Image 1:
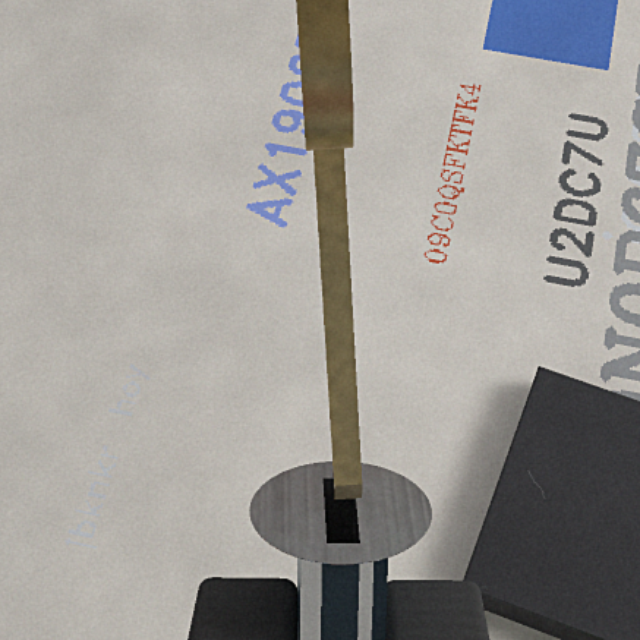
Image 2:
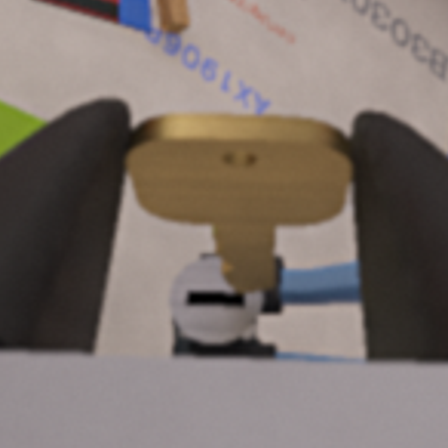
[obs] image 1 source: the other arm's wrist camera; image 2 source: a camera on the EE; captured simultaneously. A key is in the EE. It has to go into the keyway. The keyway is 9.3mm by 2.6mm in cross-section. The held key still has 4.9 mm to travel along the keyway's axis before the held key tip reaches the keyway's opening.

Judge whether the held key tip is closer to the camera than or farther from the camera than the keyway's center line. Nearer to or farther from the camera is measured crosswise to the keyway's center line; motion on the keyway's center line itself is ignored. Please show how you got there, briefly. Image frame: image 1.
Image 1: tip at x=347, y=489, keyway at x=340, y=510
Image 2: tip at x=245, y=286, keyway at x=215, y=298
Let g be the gap along the axis, d the offset away from image 1's camera, and s the offset to the right in image 1
s ≈ 0.5 mm
In image 1 it looks 1.5 mm out along the axis: 0.83 g + 0.55 d = 1.5
In image 2 it looks 4.7 mm across the axis (right is positive): -0.99 d + 0.11 s = 4.7
Solving: g = 4.9 mm, d = -4.7 mm
Final answer: Closer

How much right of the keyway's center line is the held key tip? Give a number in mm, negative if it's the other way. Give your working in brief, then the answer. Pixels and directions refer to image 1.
Tip at x=347, y=489, keyway at x=340, y=510
Gap along the axis ≈ 4.9 mm
Pushed straight in, it lands at x=346, y=543
Its miss has a component of 6.4 px right
Scale that way ≈ 12.63 px/mm
Offset = 6.4 / 12.63 = 0.5 mm
Final answer: 0.5

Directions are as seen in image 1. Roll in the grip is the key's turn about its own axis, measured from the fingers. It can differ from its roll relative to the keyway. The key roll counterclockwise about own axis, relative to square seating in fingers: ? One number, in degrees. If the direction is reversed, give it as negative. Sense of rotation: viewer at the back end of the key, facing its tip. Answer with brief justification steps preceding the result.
Across its tip, its midline runs from x=334, y=490 to x=361, y=488
Square in the fingers, that would run from x=334, y=490 to x=361, y=488
So it's rolled about 0°
Final answer: 0

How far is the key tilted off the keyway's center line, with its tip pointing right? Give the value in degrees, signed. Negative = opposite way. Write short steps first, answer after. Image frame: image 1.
Tip at x=347, y=489
30 mm back along its center line: x=325, y=110
If it were straight, that would be at x=356, y=114
The difference has a component of 30.8 px left
At about 14.54 px/mm, that's 30.8 / 14.54 = 2.1 mm
Its back end leans asin(2.1 / 30) = 4° that way, so its tip points right
Final answer: 4

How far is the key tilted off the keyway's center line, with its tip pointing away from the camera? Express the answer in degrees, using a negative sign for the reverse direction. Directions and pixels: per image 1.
-2
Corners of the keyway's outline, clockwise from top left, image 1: x=322, y=478, x=354, y=478, x=360, y=543, x=326, y=544
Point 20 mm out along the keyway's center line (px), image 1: x=345, y=284
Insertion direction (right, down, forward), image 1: [-0.02, 0.93, 0.37]
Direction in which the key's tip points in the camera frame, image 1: [0.05, 0.94, 0.34]
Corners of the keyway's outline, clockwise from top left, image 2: x=186, y=290, x=245, y=291, x=244, y=307, x=185, y=305
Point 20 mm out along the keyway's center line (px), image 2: x=215, y=246
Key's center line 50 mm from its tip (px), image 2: x=239, y=146
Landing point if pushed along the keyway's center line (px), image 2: x=245, y=298

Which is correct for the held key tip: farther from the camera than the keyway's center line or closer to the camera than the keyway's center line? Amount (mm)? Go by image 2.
Farther, 0.2 mm
